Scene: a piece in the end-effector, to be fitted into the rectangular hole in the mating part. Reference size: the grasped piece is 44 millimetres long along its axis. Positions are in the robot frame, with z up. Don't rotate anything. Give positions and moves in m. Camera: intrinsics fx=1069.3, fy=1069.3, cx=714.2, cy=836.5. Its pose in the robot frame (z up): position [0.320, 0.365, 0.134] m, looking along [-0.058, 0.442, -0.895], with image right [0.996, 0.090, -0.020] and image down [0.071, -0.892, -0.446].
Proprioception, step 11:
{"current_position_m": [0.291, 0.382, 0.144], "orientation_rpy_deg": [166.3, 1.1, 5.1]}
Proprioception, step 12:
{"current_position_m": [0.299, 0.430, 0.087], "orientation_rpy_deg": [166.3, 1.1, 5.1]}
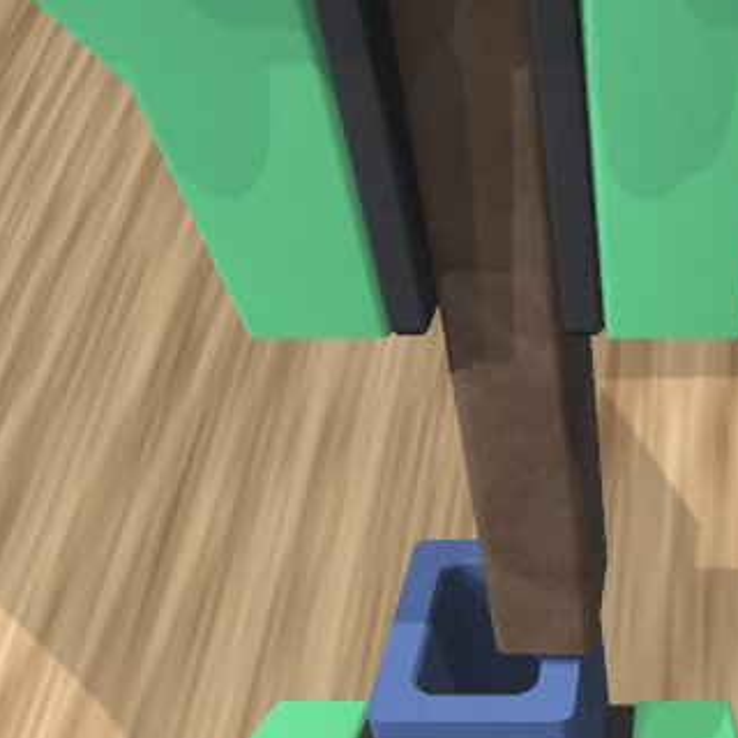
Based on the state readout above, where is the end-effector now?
[0.299, 0.430, 0.087]
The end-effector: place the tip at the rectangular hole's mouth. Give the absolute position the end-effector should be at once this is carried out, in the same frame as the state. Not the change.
[0.294, 0.427, 0.087]
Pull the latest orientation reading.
[166.3, 1.1, 5.1]
